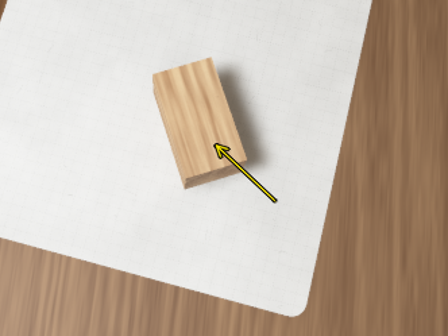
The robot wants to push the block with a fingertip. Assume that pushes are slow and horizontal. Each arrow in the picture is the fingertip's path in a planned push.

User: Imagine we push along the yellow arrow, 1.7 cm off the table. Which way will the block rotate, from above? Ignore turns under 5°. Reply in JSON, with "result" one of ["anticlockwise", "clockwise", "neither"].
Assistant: {"result": "neither"}
